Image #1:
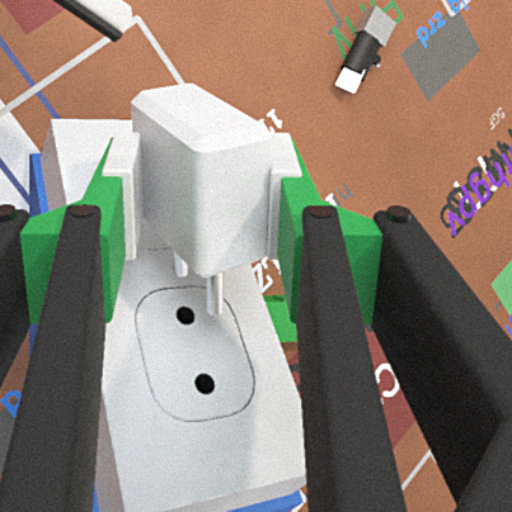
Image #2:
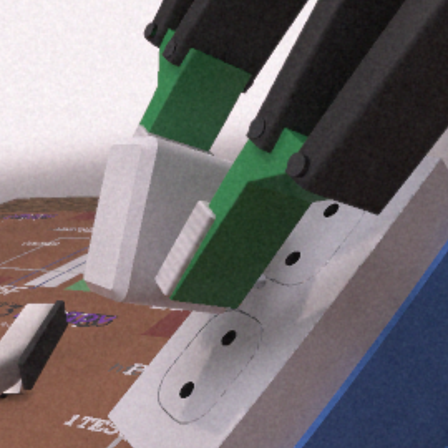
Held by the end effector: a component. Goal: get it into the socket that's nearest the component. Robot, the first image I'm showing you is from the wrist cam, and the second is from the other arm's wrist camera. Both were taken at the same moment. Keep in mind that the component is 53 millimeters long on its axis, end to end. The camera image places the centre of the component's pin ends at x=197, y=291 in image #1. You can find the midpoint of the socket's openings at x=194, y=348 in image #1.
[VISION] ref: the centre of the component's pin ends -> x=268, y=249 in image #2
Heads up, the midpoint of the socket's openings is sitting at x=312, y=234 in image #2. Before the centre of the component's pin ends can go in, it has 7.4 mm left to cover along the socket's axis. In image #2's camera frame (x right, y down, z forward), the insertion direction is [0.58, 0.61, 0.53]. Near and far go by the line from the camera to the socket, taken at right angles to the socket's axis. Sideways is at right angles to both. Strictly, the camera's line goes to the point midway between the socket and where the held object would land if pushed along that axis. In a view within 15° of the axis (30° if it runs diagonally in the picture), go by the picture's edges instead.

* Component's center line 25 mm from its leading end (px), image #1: x=197, y=209
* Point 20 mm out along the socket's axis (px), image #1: x=221, y=312
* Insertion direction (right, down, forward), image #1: [-0.33, 0.66, 0.67]
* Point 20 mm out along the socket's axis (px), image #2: x=273, y=188
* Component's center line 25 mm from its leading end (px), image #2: x=201, y=234
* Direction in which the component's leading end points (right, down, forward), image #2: [0.71, 0.14, 0.69]
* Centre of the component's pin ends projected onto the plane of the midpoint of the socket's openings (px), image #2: x=283, y=264
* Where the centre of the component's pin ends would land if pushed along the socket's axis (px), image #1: x=188, y=305

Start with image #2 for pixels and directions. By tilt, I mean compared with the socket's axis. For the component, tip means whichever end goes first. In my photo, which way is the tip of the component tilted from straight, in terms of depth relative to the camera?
Away from the camera

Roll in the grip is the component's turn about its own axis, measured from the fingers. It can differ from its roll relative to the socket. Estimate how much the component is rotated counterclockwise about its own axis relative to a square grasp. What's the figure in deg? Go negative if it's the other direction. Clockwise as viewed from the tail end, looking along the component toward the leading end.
+29

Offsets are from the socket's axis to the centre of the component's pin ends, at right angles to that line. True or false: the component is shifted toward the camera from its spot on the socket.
True

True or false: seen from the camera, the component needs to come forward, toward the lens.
False

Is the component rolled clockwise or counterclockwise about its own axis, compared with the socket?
Counterclockwise

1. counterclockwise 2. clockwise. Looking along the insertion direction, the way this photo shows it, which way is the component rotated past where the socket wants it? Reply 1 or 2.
1

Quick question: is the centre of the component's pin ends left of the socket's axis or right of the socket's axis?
Left

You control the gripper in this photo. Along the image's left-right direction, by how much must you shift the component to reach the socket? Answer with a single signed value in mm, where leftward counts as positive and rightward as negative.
-12.4 mm

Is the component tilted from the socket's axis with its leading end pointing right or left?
Right

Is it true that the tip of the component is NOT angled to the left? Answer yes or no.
yes
